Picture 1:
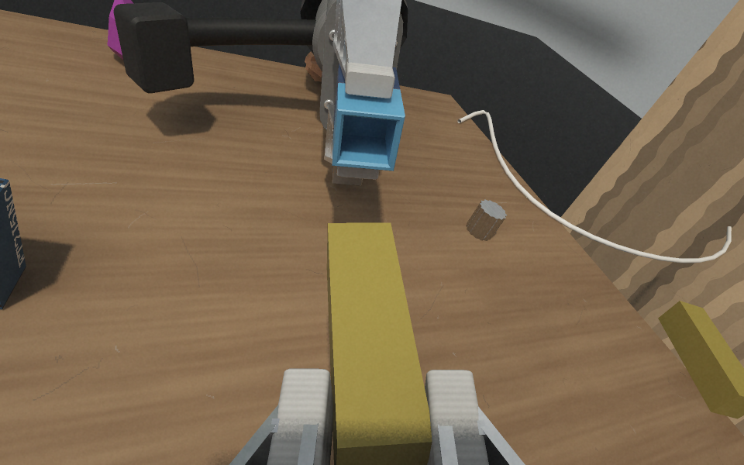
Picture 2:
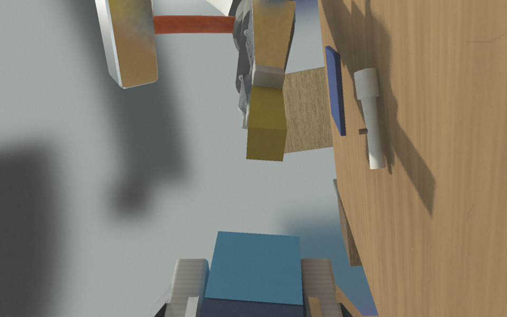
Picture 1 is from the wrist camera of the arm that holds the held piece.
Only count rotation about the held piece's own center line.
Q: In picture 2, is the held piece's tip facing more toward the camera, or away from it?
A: Toward
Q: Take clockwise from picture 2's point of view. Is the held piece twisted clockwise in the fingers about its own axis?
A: No
